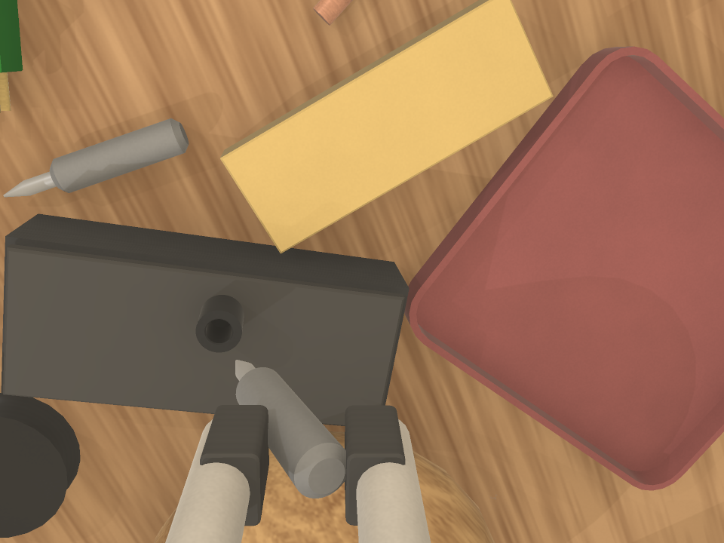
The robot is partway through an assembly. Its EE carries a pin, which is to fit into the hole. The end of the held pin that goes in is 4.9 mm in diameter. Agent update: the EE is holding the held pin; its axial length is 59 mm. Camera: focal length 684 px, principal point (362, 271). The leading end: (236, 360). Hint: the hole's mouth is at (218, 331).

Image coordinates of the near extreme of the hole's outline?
(220, 319)
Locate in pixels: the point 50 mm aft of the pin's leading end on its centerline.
(309, 453)
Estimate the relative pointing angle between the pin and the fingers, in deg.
24°
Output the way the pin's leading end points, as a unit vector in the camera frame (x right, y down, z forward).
[-0.44, -0.24, 0.87]
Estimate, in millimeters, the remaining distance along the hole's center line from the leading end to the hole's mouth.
18 mm
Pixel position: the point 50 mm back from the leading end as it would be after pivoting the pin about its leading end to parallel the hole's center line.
(222, 475)
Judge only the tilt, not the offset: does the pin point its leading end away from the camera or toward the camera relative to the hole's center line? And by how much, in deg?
away, 6°
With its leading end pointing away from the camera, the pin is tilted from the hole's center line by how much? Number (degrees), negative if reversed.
6
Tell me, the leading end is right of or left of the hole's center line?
right
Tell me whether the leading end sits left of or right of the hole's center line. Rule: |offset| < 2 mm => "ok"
right
